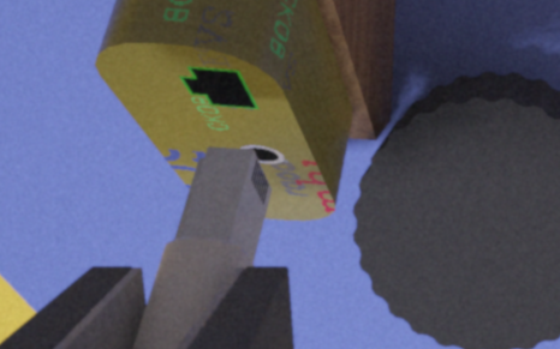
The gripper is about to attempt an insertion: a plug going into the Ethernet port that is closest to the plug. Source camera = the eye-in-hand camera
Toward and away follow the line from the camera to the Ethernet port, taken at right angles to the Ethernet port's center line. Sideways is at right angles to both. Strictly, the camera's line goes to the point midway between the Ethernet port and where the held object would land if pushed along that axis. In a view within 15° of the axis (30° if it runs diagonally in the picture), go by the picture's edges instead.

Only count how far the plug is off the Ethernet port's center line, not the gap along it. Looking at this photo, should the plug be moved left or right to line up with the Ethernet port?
It should be moved left.

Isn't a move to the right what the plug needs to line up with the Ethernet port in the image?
No

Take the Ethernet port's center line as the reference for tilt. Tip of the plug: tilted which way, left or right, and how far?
2° to the right

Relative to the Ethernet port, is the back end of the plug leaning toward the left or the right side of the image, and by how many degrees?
Toward the left side, 2 degrees

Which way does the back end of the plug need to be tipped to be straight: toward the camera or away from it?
The back end needs to be tipped away from the camera.
